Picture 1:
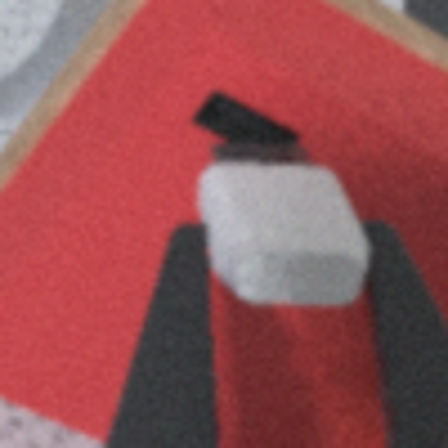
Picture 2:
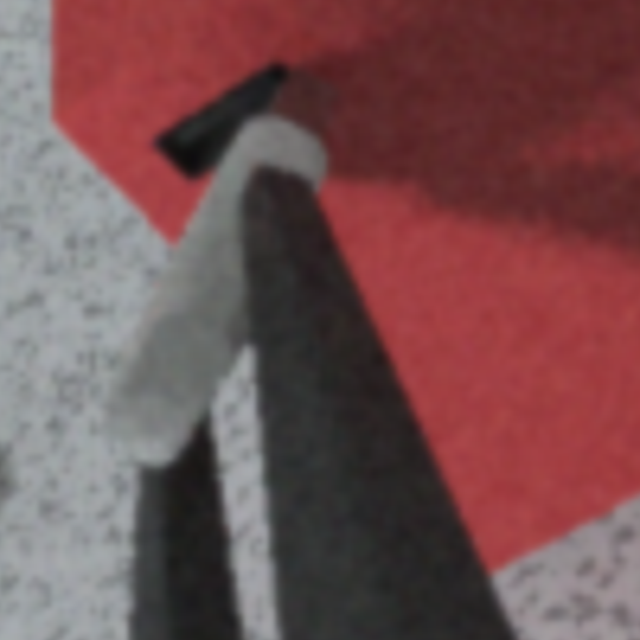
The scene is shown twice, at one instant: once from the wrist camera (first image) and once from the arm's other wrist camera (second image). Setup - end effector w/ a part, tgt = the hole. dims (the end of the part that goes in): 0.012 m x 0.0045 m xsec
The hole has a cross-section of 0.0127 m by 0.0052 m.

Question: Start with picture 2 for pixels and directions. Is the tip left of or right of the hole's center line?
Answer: right
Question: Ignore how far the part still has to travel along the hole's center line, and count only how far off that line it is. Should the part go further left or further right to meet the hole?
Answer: left
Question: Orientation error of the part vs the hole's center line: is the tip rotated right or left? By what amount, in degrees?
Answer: 15.8° right
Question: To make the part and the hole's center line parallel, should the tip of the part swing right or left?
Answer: left
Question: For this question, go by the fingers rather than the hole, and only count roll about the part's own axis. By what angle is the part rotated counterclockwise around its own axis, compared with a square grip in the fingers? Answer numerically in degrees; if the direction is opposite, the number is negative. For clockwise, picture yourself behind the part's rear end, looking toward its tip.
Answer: -3.9
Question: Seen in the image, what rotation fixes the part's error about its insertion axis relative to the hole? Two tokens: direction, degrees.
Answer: clockwise 28.7
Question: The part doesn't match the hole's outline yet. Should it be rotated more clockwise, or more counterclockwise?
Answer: It should be rotated more clockwise.
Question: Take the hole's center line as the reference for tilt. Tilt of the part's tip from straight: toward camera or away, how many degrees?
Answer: Away, 9.5°
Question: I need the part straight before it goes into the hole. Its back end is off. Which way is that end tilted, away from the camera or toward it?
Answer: Toward the camera.
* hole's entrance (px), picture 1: (246, 128)
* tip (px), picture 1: (256, 161)
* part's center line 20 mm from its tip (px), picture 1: (276, 216)
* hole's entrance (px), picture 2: (233, 122)
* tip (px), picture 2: (286, 132)
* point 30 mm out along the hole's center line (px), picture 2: (259, 366)
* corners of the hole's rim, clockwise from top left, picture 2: (151, 141), (278, 60), (316, 103), (190, 181)
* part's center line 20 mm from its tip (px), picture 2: (229, 254)
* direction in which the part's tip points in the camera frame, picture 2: [0.31, -0.38, 0.87]
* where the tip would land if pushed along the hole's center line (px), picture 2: (285, 122)
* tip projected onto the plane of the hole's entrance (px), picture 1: (255, 154)
